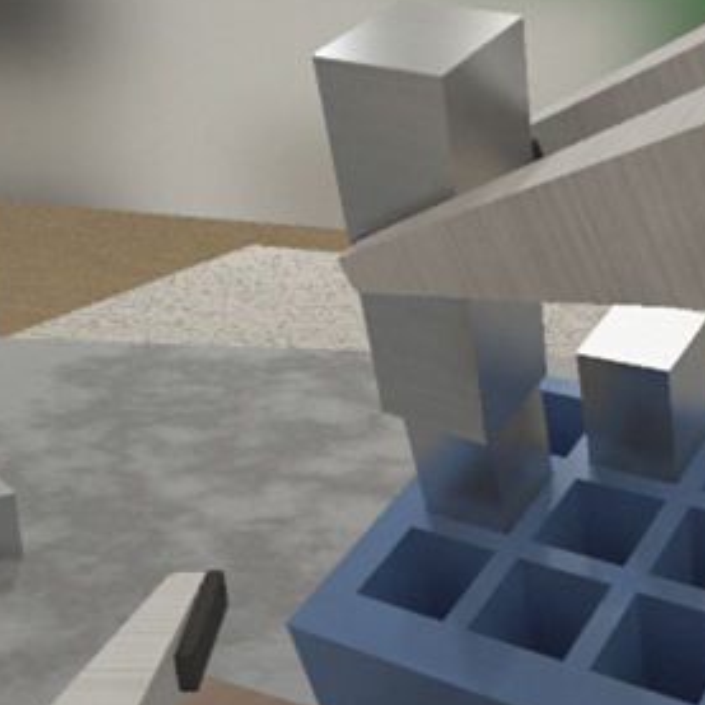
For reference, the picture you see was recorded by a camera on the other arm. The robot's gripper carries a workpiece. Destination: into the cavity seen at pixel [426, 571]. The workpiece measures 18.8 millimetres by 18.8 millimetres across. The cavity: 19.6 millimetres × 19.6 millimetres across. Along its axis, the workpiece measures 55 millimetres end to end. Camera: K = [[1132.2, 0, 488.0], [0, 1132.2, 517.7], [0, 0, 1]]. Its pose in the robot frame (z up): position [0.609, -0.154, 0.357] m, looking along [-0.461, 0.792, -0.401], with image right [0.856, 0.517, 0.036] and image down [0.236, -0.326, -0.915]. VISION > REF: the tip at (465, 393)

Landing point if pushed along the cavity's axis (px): (506, 590)
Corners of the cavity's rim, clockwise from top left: (411, 526), (496, 550), (443, 622), (355, 593)

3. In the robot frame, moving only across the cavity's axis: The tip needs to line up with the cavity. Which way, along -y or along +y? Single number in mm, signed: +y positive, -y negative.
-1

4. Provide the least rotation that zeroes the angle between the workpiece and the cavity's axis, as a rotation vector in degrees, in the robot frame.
[0, -4, -1]

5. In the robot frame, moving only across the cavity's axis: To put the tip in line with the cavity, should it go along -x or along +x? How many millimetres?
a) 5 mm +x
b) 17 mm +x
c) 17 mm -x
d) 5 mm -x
c

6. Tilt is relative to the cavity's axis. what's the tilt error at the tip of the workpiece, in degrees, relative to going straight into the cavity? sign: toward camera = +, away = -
-2.6°

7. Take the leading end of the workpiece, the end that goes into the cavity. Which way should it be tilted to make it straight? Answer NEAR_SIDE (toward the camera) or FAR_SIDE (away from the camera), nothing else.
NEAR_SIDE

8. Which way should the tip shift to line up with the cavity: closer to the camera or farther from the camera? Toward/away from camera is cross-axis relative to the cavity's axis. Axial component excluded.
Farther
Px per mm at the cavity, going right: 5.3
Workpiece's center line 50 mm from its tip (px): (424, 79)
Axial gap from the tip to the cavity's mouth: 44 mm

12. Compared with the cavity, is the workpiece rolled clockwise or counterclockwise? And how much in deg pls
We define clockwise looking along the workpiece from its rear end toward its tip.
Clockwise, 1.3 degrees
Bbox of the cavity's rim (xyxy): [355, 526, 496, 622]

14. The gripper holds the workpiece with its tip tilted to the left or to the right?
The tip is tilted to the left.

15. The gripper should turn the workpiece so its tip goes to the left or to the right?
So the tip goes to the right.
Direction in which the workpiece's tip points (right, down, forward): [0.09, 0.72, 0.69]
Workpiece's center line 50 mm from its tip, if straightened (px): (400, 76)
